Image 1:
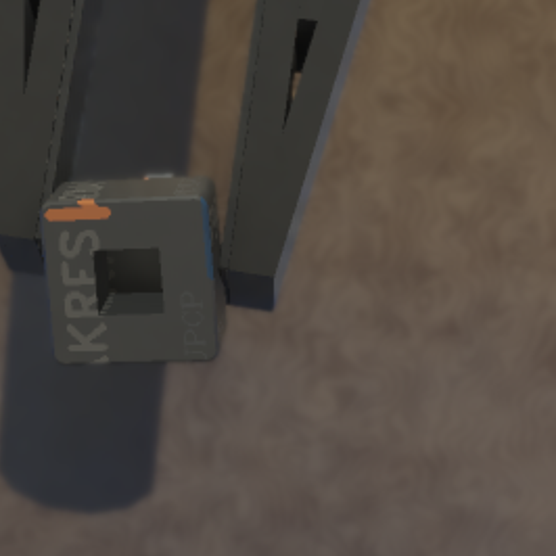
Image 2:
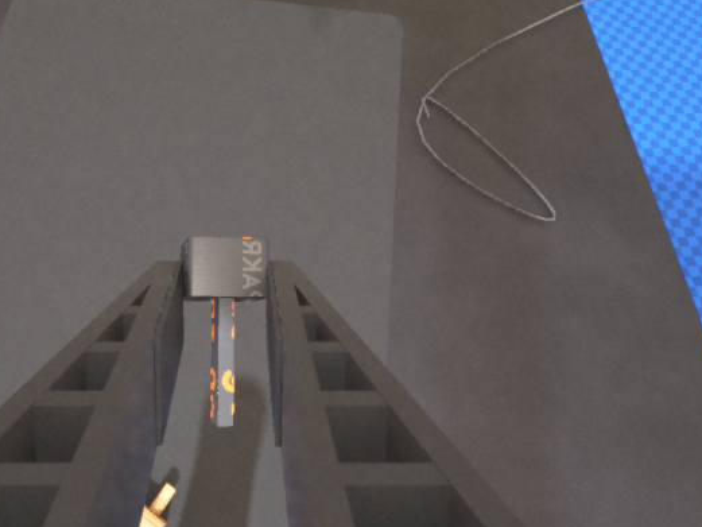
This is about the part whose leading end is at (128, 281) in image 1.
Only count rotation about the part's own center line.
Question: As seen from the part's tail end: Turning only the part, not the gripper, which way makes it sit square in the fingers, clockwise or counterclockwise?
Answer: Counterclockwise
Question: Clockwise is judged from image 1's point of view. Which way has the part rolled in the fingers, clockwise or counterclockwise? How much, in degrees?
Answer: Counterclockwise, 11.2 degrees
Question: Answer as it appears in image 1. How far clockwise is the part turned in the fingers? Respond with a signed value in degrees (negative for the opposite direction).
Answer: -11.2
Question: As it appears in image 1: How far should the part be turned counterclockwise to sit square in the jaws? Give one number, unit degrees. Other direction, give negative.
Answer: -11.2
